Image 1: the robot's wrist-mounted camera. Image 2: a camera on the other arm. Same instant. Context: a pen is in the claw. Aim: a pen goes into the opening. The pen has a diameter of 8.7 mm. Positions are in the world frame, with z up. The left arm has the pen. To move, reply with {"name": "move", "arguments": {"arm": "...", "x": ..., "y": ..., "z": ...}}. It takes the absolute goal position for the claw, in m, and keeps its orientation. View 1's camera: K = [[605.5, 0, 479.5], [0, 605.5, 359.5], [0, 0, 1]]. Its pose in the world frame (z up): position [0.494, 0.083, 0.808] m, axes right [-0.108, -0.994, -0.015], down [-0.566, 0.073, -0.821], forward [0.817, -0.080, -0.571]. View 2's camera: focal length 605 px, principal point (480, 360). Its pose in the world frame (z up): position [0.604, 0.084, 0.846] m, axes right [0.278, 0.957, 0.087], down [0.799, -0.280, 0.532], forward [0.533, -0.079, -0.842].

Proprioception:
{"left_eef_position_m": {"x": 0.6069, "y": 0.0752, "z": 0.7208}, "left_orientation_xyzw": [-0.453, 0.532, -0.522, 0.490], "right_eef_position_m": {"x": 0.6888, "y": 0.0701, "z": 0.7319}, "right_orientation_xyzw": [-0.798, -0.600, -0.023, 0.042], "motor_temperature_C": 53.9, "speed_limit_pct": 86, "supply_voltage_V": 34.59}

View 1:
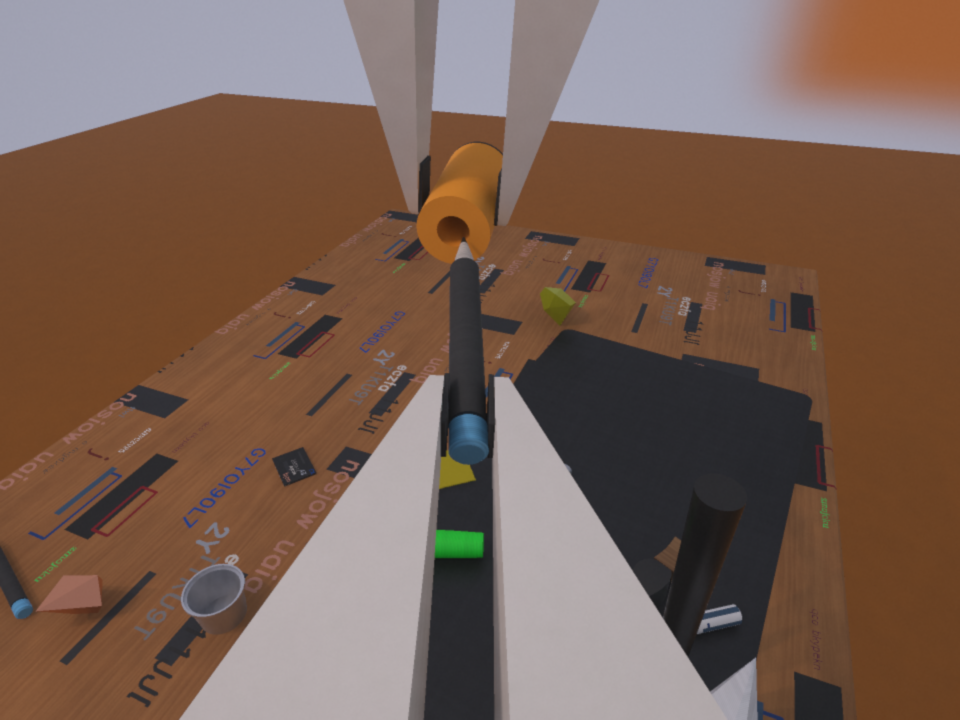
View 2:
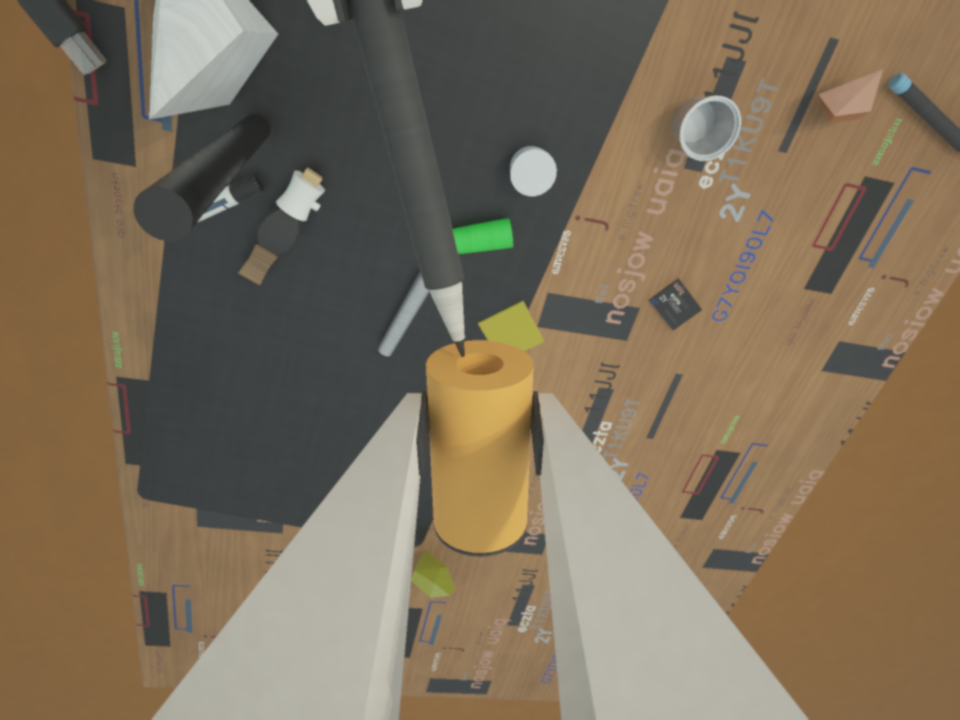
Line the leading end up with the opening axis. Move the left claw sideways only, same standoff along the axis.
{"name": "move", "arguments": {"arm": "left", "x": 0.6078, "y": 0.0788, "z": 0.7223}}
